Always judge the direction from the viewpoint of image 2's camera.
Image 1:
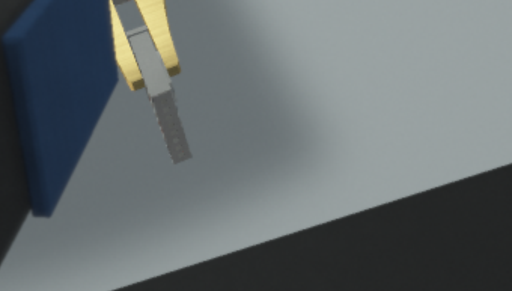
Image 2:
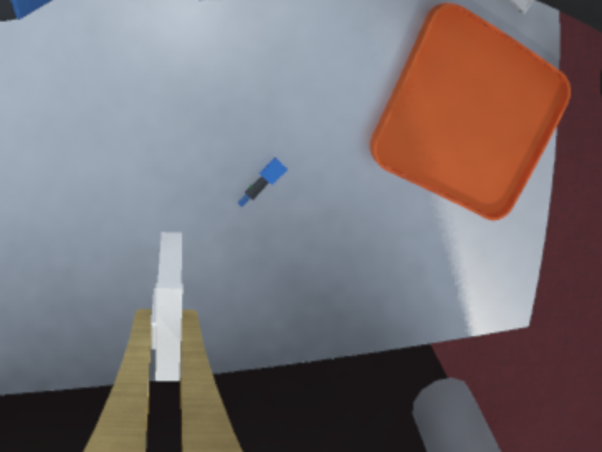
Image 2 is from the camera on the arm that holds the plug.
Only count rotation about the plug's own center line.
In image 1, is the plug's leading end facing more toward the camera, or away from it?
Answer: Toward
